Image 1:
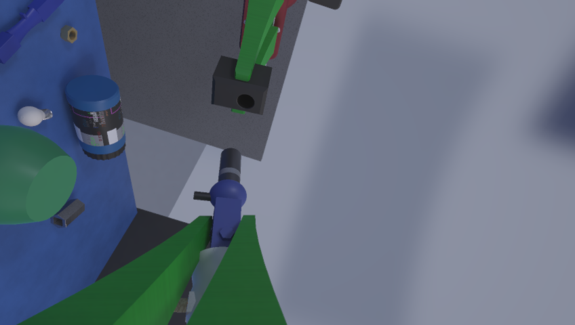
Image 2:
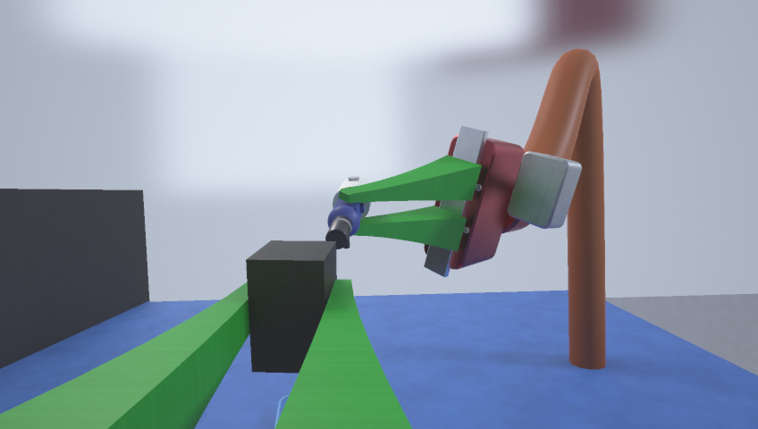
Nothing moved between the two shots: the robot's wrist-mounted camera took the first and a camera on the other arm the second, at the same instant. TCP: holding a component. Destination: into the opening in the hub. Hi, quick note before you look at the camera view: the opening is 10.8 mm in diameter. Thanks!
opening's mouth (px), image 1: (245, 101)
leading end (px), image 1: (231, 154)
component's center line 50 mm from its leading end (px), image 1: (224, 242)
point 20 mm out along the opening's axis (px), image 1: (240, 122)
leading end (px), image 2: (336, 239)
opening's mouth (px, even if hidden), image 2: (301, 274)
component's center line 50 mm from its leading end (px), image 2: (349, 208)
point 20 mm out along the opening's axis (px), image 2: (313, 258)
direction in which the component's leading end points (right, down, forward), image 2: [-0.06, 0.30, -0.95]
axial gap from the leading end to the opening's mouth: 51.7 mm
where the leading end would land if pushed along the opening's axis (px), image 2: (314, 272)
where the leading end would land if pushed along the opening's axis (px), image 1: (247, 96)

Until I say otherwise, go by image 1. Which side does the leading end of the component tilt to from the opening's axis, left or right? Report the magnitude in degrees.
left, 8°

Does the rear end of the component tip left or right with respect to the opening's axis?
right

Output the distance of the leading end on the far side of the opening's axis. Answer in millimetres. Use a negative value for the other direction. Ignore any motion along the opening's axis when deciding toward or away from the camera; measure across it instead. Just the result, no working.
-4.7

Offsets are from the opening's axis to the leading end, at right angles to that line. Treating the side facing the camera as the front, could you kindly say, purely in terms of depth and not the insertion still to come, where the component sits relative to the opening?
In front of it

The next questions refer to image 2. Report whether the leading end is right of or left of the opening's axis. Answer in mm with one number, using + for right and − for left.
4.6
